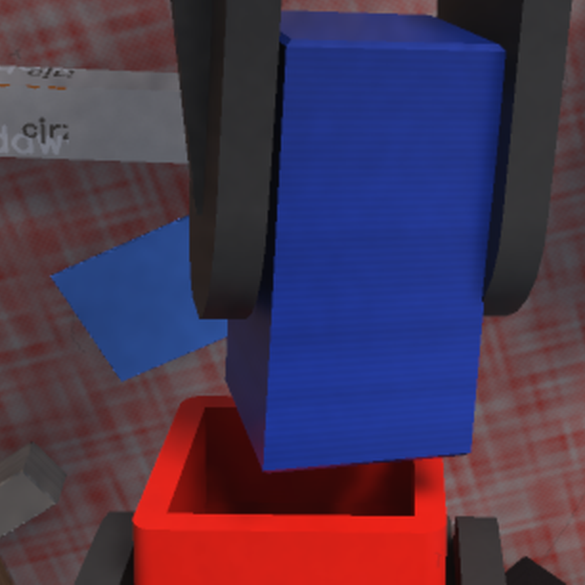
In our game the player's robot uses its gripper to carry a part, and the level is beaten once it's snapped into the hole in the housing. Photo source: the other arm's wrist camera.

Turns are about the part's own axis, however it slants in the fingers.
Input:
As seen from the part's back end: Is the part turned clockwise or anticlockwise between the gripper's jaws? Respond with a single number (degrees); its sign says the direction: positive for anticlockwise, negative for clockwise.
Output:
+4
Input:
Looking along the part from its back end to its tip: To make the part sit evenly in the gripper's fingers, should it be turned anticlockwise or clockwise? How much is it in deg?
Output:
4° clockwise
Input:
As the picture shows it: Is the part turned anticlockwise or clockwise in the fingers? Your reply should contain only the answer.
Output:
Anticlockwise
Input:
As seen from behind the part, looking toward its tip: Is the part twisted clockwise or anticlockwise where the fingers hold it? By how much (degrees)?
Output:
4° anticlockwise
